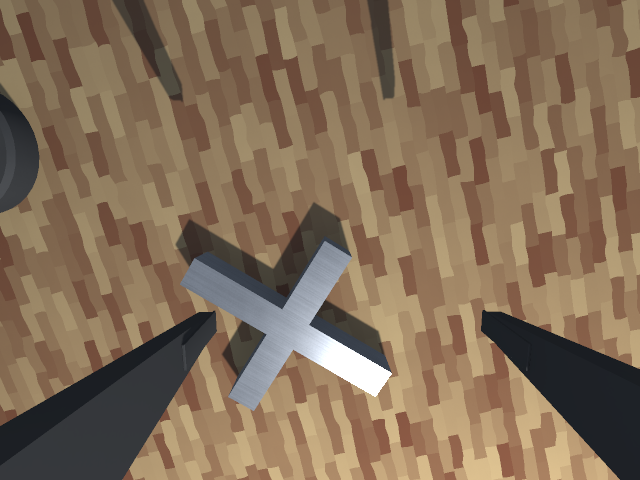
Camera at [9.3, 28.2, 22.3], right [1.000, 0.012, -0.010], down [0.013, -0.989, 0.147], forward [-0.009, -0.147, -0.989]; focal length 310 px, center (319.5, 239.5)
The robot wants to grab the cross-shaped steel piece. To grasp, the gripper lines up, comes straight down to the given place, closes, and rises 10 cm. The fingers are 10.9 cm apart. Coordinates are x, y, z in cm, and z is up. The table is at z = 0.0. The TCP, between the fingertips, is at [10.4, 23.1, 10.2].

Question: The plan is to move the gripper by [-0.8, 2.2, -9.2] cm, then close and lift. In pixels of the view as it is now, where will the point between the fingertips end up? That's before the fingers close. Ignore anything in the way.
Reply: [327, 236]

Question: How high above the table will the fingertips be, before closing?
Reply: 1.0 cm

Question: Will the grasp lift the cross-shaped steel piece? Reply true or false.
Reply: false
